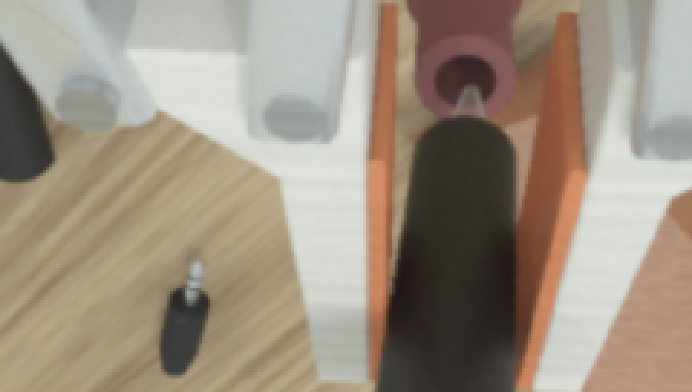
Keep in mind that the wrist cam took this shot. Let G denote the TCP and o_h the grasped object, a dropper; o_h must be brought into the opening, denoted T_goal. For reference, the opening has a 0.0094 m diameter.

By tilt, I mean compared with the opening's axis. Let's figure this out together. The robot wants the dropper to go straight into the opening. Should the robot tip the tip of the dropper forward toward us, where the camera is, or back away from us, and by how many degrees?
Forward toward us, 6 degrees.
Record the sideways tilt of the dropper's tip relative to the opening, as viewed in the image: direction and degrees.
Right, 3°
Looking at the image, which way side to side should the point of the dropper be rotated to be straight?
Left
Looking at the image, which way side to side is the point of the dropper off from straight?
Right
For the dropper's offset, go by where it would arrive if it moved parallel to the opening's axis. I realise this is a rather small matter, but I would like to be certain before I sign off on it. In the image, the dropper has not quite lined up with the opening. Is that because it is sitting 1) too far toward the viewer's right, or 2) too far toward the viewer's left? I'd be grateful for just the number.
1
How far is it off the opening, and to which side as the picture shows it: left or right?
0.8 mm to the right
